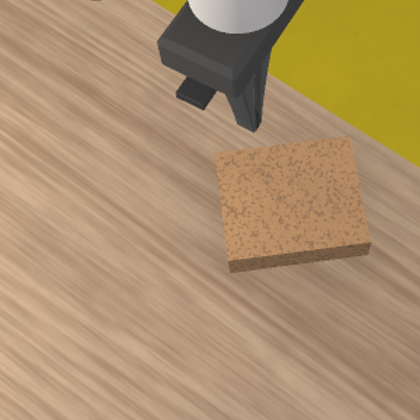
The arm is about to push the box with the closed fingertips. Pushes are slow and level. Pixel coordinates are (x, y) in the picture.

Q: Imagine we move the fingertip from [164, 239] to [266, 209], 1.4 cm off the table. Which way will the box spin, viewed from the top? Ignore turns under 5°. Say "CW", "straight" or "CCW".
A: straight
